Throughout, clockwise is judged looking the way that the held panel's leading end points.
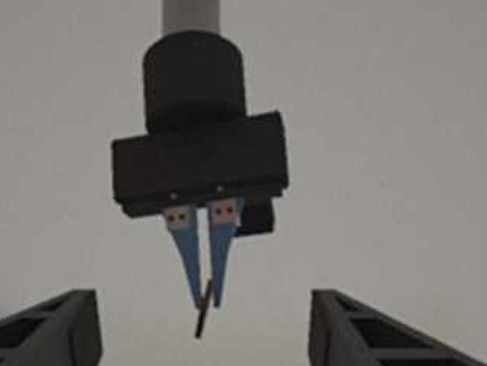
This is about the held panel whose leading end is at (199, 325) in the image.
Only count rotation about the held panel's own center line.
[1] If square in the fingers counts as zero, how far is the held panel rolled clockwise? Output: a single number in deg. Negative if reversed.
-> -21
